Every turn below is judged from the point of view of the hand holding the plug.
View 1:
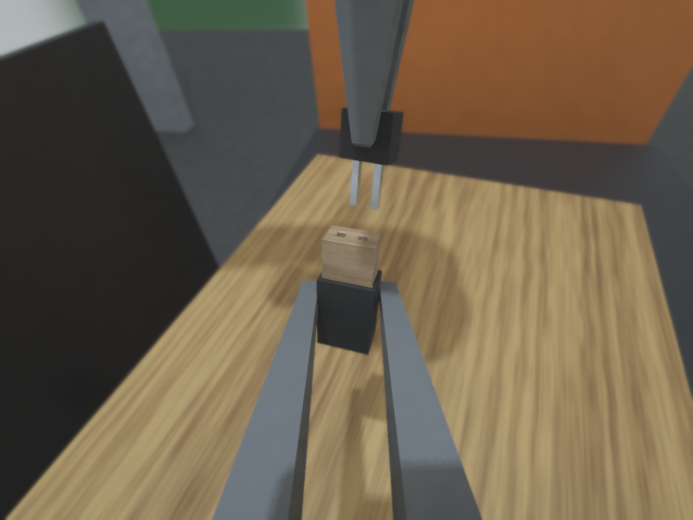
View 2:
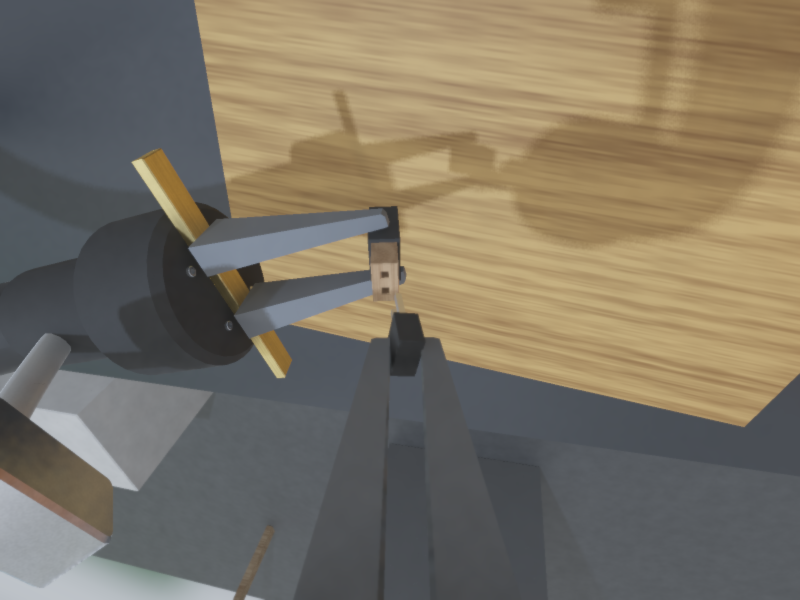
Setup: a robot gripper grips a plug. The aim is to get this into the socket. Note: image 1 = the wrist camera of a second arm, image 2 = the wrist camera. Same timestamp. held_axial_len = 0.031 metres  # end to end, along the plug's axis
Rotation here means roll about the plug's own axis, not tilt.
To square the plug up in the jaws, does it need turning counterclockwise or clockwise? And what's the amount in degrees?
12° counterclockwise
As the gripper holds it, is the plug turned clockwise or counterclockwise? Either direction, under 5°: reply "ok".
clockwise
